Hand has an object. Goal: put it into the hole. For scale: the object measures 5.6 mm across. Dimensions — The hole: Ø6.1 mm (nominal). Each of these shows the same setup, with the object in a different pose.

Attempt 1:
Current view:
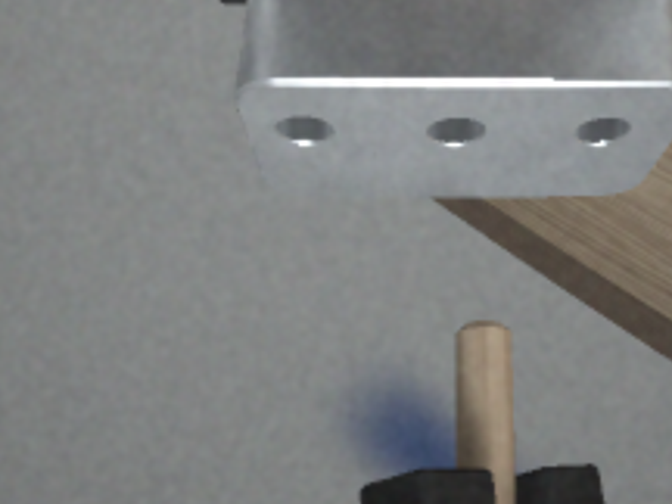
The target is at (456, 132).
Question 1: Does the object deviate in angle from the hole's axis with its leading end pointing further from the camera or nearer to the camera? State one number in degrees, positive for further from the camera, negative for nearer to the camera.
2.4

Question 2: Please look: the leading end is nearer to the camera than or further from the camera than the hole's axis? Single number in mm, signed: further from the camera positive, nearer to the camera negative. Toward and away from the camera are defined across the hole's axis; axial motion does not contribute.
3.0
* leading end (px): (483, 325)
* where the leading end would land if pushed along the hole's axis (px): (475, 143)
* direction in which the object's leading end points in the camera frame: [0.02, -0.83, 0.56]

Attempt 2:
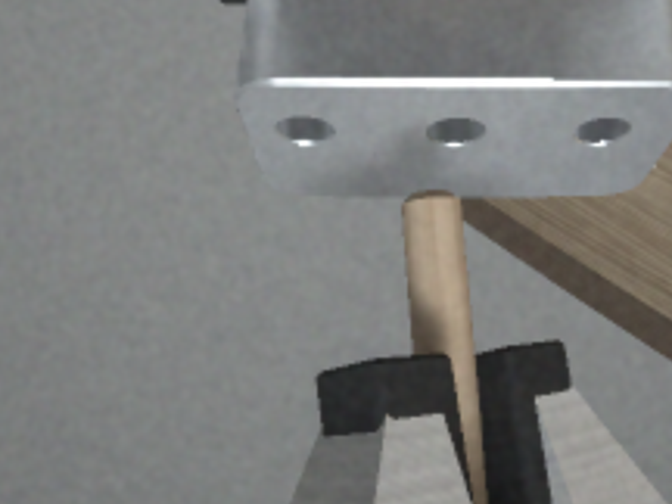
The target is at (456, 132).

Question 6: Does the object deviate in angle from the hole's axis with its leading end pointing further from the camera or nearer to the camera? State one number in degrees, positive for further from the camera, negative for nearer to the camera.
-10.5

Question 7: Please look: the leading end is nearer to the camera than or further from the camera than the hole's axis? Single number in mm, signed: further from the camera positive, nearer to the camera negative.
-6.0
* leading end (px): (430, 194)
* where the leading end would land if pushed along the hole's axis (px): (428, 105)
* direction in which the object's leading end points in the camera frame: [-0.07, -0.93, 0.37]

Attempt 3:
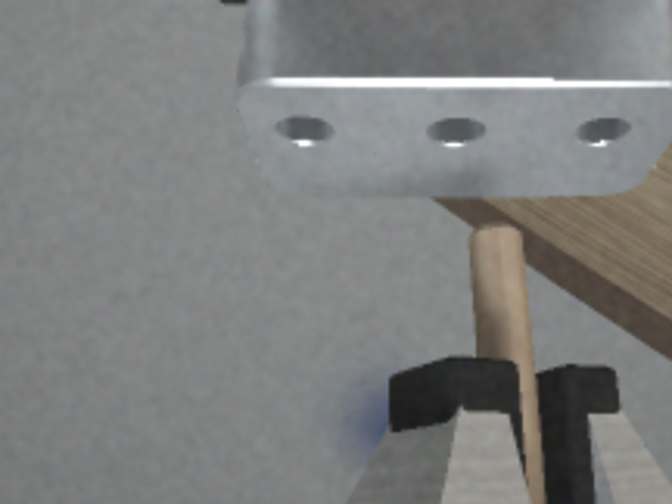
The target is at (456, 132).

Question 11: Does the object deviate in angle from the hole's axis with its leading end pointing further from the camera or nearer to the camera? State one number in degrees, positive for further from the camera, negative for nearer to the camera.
1.7

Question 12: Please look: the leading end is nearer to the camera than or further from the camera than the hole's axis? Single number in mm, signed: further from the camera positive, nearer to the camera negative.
3.2
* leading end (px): (494, 229)
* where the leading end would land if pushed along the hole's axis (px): (489, 143)
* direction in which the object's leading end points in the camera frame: [-0.03, -0.83, 0.56]

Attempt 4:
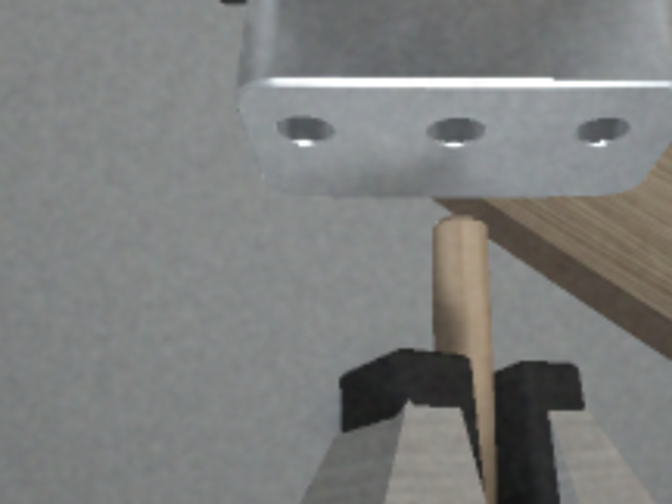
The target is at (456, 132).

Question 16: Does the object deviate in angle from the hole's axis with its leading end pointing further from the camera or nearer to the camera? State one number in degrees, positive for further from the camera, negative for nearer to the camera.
0.0

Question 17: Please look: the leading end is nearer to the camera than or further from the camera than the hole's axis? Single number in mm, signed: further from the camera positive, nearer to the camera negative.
0.0
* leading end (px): (459, 220)
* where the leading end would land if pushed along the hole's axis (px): (456, 132)
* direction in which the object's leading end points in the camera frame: [0.00, -0.85, 0.53]

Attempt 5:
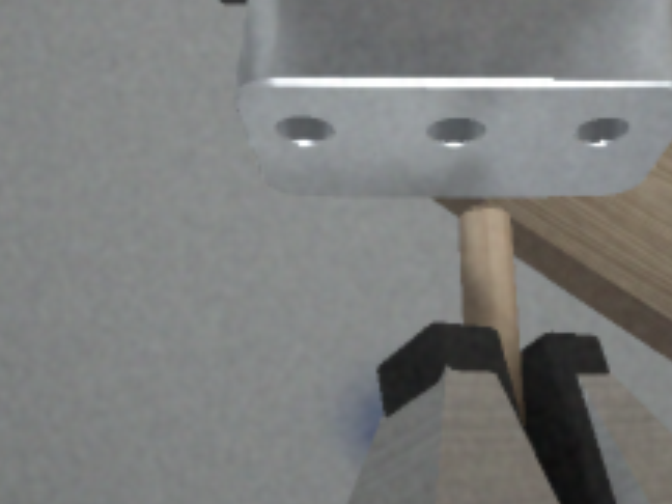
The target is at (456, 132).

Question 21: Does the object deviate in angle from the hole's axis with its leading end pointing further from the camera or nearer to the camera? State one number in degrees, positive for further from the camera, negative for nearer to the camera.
0.5

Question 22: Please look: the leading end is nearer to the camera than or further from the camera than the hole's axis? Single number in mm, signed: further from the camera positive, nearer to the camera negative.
3.8
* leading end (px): (483, 210)
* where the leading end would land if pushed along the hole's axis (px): (480, 146)
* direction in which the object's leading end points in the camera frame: [-0.01, -0.84, 0.54]

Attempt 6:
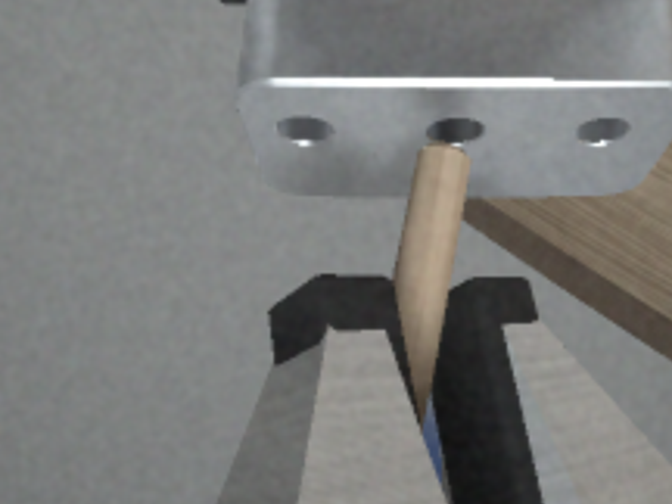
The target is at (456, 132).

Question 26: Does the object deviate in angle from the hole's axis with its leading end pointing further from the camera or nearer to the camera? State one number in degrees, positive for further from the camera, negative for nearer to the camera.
-3.1

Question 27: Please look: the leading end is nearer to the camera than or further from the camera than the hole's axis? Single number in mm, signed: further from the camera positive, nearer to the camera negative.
-1.7
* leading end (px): (445, 149)
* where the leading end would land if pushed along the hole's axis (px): (445, 125)
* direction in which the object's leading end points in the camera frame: [0.19, -0.87, 0.46]

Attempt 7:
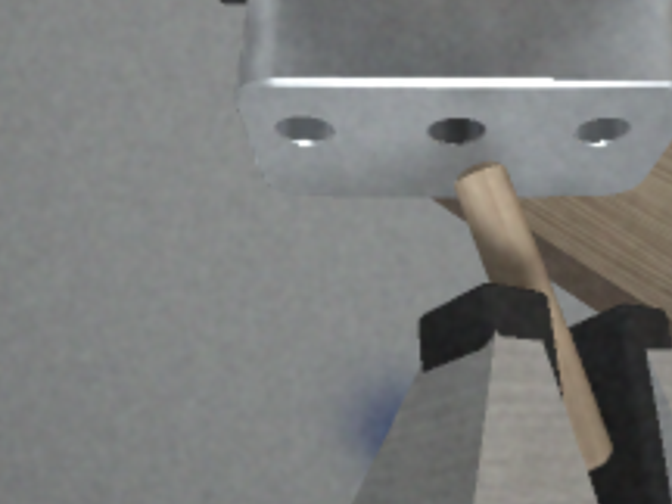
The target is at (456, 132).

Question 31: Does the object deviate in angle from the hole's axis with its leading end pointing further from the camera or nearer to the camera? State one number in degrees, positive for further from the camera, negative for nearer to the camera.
-11.7

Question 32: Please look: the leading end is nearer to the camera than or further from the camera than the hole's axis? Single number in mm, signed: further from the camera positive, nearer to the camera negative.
-2.5
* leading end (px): (476, 168)
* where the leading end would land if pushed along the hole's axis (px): (474, 120)
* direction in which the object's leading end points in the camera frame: [-0.32, -0.88, 0.36]

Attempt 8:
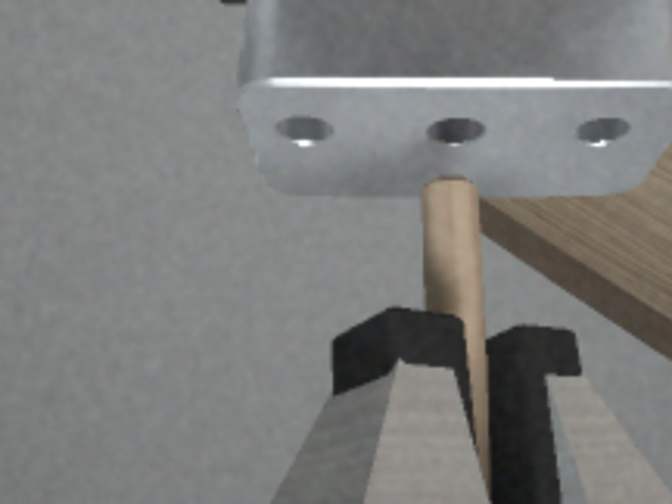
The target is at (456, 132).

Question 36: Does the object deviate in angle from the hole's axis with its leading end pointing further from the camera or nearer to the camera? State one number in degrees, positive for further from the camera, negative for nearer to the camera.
-3.4

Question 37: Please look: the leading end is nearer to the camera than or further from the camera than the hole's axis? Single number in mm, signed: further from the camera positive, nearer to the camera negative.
-2.8
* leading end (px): (449, 181)
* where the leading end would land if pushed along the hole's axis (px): (447, 120)
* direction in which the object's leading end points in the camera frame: [-0.01, -0.88, 0.48]
